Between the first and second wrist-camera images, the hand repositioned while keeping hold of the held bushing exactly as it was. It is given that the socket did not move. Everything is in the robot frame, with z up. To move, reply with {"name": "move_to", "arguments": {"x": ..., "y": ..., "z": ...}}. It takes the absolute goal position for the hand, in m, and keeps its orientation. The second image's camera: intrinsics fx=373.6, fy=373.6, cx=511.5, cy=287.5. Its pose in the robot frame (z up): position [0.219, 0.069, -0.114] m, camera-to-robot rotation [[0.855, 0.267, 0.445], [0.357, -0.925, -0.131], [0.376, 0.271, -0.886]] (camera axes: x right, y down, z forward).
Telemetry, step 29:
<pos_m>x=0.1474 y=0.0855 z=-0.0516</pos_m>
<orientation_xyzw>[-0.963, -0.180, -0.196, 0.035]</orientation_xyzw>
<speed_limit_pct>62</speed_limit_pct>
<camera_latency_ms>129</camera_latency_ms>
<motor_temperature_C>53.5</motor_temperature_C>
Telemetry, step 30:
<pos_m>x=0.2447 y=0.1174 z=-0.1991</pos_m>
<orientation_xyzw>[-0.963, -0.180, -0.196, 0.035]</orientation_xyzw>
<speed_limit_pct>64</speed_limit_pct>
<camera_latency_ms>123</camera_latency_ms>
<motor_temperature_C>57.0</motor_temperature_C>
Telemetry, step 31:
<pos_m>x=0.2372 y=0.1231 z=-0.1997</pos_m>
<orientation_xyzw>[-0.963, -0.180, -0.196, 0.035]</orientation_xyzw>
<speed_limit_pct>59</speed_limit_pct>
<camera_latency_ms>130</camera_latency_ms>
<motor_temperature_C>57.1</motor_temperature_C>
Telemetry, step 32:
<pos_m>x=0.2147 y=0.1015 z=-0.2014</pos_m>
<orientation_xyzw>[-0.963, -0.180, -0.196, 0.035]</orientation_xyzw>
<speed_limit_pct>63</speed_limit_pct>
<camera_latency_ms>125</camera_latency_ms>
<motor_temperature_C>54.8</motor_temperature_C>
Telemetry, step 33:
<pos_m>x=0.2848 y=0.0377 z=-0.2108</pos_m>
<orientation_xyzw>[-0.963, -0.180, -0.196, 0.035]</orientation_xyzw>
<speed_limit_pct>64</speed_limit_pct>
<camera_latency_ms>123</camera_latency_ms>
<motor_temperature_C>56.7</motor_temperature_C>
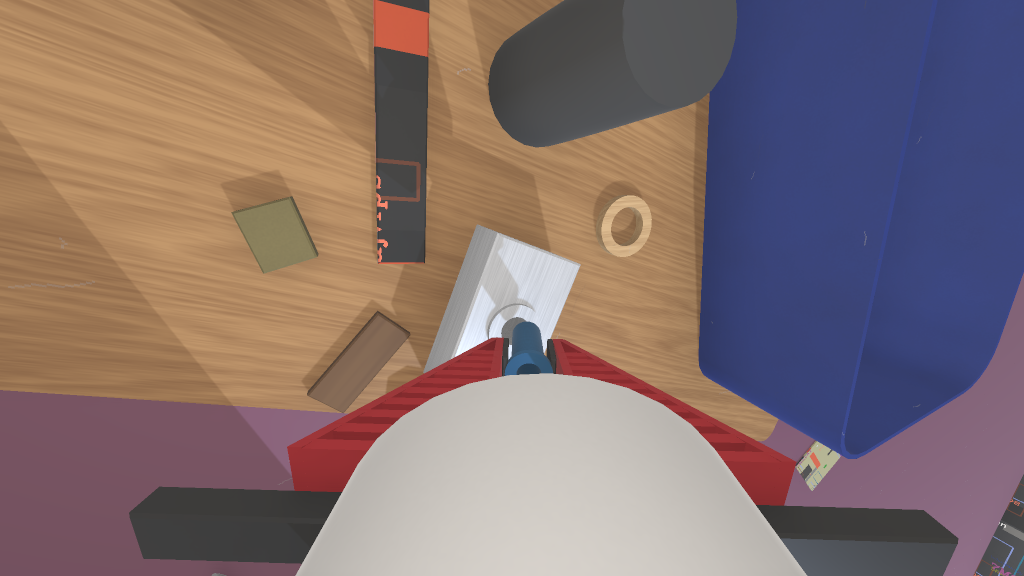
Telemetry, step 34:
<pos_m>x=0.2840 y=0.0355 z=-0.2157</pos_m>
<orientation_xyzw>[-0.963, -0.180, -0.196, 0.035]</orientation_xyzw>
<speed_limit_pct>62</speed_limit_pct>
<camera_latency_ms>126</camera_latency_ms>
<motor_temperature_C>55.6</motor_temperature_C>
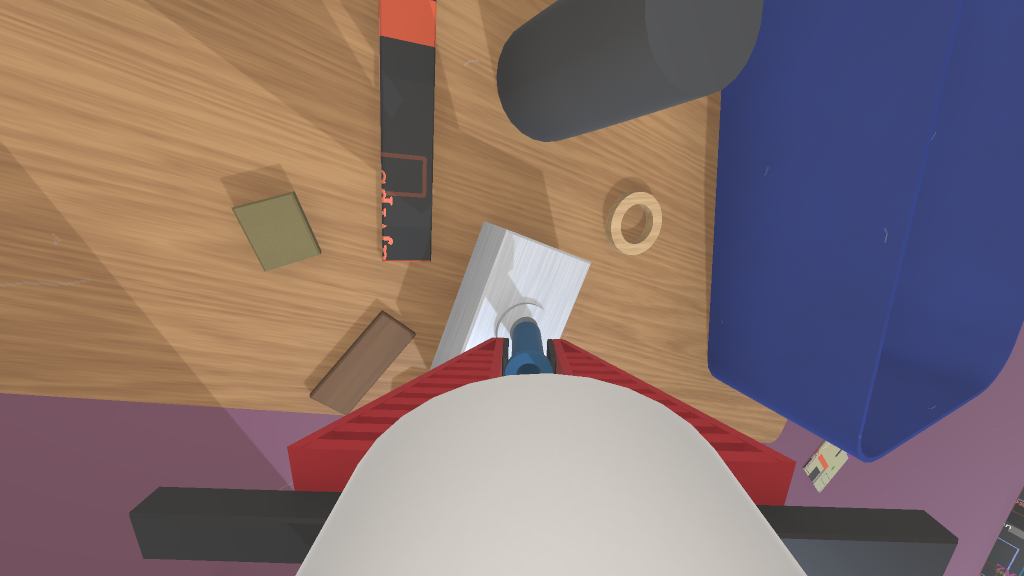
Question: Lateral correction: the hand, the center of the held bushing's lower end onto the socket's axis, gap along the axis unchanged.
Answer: {"name": "move_to", "arguments": {"x": 0.2838, "y": 0.0360, "z": -0.2157}}
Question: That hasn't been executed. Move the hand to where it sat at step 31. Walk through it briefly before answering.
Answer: Now at x=0.2840 y=0.0355 z=-0.2157
Move by x=-0.0468 y=0.0876 z=0.0160
x: 0.2840 - 0.0468 = 0.2372
y: 0.0355 + 0.0876 = 0.1231
z: -0.2157 + 0.0160 = -0.1997
=> {"name": "move_to", "arguments": {"x": 0.2372, "y": 0.1231, "z": -0.1997}}
